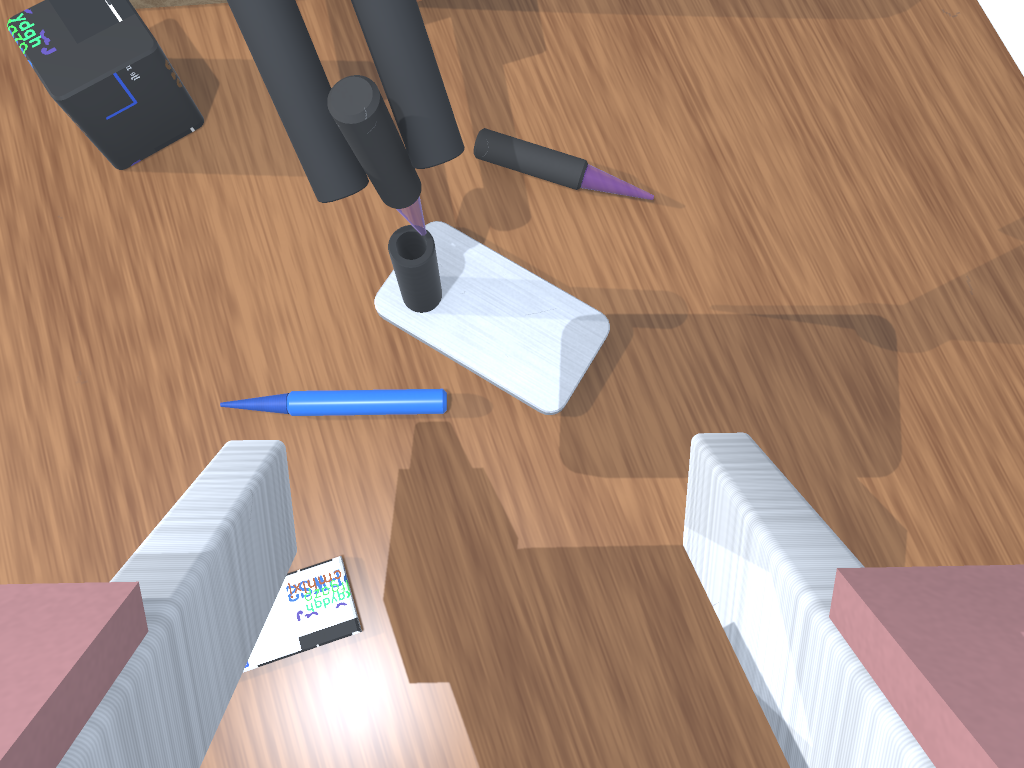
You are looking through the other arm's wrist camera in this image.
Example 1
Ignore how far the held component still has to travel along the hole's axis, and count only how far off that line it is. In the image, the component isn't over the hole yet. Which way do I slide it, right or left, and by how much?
Left, 3.6 mm
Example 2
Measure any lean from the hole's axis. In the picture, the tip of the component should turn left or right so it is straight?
left
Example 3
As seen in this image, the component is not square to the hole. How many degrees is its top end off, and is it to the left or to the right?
8 degrees, to the left
